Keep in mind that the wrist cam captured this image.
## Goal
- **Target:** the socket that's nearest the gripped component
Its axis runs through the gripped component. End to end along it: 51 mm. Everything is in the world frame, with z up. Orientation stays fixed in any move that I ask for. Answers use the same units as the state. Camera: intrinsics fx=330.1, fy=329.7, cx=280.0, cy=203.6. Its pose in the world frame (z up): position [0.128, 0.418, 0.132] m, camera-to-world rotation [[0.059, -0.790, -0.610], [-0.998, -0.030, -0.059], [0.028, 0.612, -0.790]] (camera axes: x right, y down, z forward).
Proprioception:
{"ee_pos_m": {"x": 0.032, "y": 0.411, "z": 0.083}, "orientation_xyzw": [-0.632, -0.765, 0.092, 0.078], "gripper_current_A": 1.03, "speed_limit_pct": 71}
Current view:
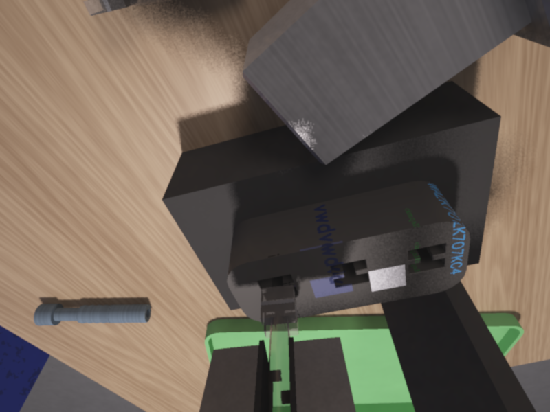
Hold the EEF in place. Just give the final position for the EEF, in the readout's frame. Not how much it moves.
{"x": 0.032, "y": 0.411, "z": 0.083}
